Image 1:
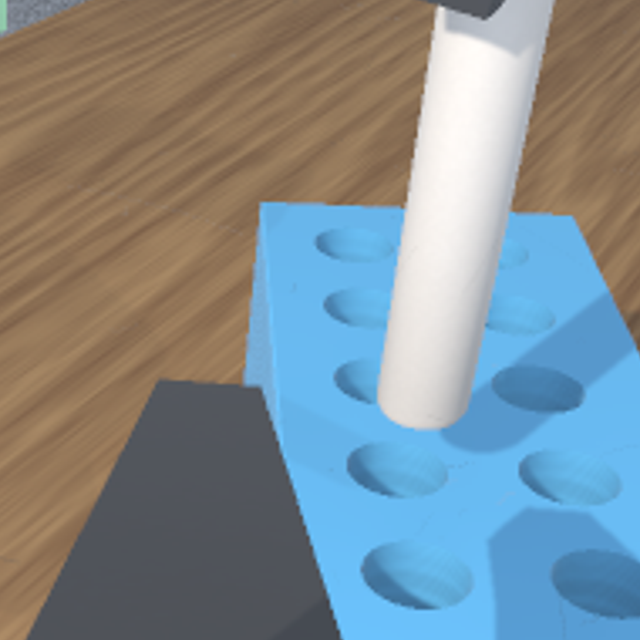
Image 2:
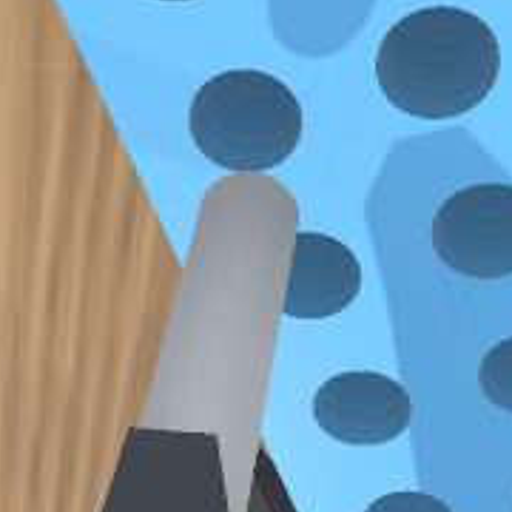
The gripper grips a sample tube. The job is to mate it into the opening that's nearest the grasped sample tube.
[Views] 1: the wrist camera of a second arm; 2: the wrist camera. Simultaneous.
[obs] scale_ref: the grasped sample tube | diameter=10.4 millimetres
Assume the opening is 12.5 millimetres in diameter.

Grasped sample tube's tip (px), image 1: (421, 407)
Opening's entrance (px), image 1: (397, 469)
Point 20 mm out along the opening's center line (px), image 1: (425, 319)
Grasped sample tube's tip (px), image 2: (250, 209)
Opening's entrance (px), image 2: (245, 122)
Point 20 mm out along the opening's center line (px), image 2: (219, 223)
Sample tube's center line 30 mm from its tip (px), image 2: (207, 401)
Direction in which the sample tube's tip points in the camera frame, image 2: [0.20, -0.71, 0.68]
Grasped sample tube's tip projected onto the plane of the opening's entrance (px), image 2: (263, 154)
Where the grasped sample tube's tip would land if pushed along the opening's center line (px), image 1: (405, 488)

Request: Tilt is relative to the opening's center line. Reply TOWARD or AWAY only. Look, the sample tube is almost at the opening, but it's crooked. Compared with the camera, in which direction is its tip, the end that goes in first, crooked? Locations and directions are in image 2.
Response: TOWARD

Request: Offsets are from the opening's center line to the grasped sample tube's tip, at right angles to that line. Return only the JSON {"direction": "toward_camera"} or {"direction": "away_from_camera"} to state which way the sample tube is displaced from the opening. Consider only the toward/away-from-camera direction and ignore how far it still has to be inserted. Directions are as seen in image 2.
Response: {"direction": "away_from_camera"}

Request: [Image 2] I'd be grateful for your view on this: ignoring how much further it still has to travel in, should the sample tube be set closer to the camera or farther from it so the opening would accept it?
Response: closer

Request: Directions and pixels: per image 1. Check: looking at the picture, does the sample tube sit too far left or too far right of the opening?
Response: Too far right

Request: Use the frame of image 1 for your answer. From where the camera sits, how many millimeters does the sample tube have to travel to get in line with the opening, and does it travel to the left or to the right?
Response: 1 mm, to the left
